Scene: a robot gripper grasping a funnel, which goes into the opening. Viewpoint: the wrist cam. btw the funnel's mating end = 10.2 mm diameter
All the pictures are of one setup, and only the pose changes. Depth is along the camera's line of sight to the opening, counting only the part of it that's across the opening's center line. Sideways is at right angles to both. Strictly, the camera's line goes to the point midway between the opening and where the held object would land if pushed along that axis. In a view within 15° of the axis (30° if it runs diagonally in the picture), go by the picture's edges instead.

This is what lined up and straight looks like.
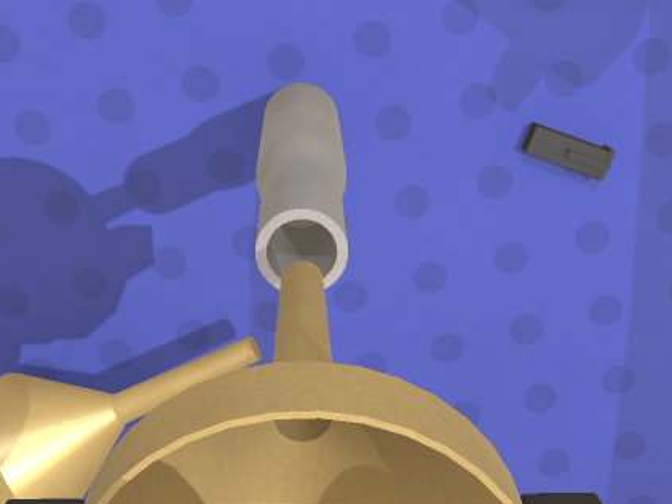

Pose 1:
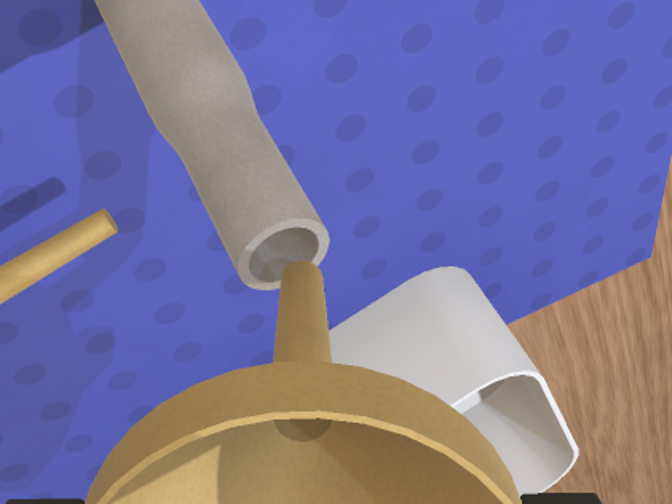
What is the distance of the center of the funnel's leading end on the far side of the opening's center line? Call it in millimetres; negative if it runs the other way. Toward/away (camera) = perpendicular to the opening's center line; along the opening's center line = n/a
3

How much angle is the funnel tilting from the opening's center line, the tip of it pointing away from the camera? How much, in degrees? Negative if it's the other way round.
33

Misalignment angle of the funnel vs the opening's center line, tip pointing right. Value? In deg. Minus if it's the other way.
11

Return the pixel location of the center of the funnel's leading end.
(301,279)

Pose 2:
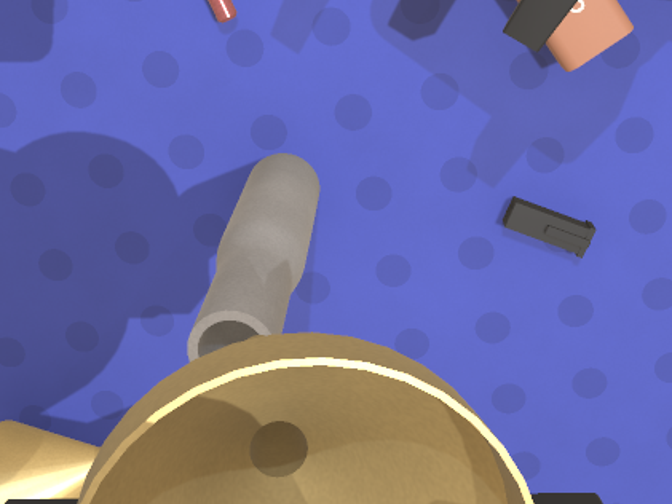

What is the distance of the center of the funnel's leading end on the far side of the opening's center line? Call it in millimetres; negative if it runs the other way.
-9

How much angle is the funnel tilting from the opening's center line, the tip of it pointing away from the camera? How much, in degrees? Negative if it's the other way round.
14

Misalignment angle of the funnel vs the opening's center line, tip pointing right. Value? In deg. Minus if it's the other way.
-7

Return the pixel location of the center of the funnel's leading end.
(259,355)

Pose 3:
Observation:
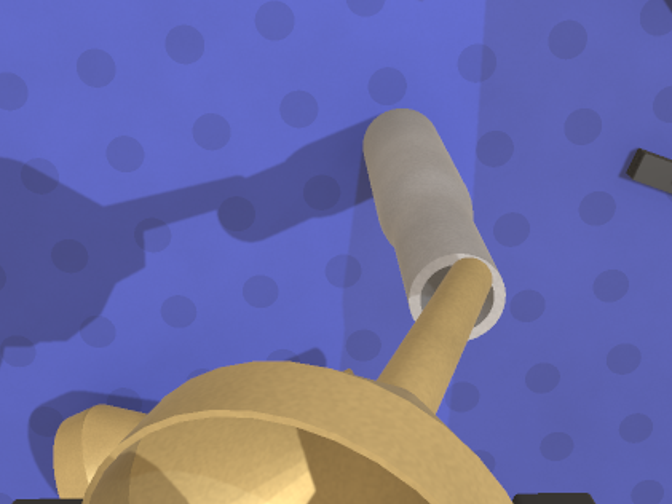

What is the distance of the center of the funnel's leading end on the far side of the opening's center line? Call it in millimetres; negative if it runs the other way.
-7

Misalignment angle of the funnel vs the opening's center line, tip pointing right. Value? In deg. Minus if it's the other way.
21

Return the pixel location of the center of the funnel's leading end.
(471,277)

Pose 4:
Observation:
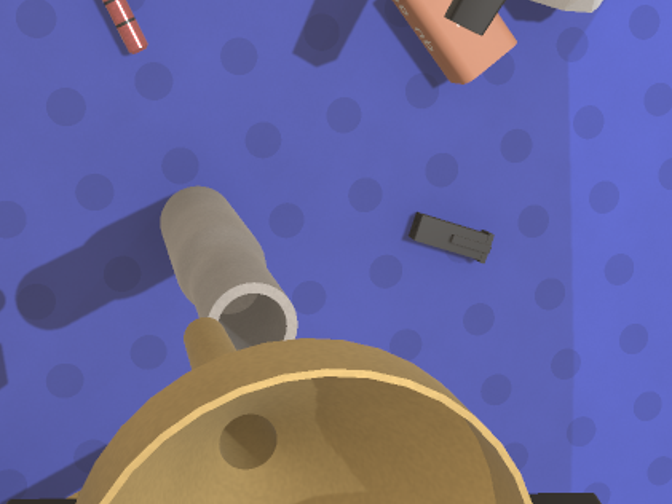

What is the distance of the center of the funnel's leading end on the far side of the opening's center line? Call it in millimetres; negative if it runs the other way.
-7

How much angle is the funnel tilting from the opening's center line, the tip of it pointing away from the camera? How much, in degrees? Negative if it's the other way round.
-1

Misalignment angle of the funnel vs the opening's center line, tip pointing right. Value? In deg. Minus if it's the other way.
-1

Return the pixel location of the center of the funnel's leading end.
(204,337)

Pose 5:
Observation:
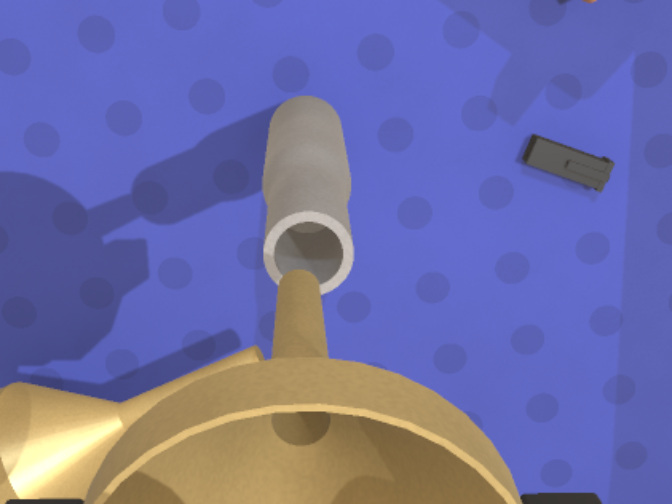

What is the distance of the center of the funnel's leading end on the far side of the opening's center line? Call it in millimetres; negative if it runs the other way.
0

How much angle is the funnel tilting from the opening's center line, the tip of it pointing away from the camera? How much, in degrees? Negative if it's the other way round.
0

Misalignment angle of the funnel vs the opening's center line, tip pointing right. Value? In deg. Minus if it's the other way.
0

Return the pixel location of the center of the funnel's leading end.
(298,288)

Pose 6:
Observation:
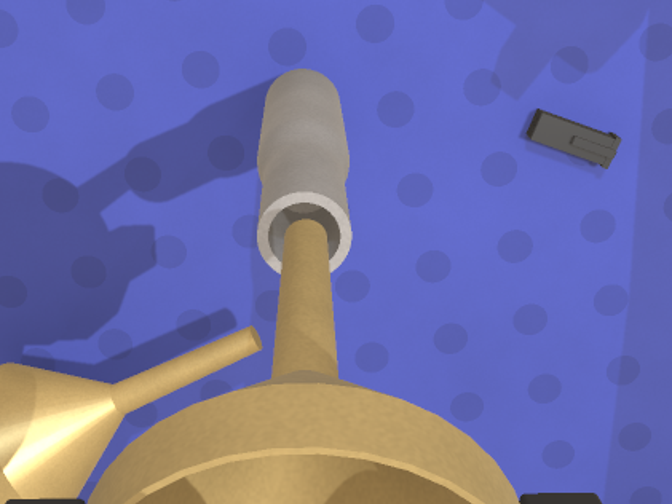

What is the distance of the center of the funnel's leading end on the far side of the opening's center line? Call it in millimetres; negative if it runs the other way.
-4

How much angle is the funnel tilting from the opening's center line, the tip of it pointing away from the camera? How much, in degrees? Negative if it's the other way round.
-7

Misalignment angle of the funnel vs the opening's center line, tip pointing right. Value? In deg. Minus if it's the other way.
1

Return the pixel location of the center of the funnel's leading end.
(305,238)

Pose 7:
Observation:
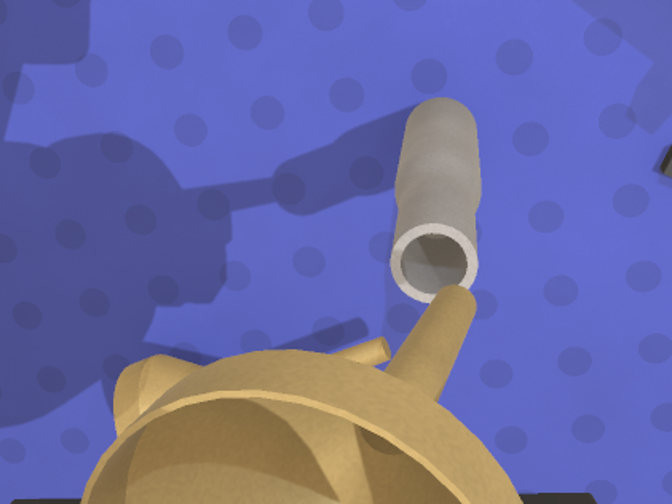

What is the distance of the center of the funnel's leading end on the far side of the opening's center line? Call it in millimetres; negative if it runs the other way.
-4

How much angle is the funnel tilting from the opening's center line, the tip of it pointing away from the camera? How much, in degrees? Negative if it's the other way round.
3

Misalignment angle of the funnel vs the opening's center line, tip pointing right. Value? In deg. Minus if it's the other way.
11

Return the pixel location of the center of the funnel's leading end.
(455,304)
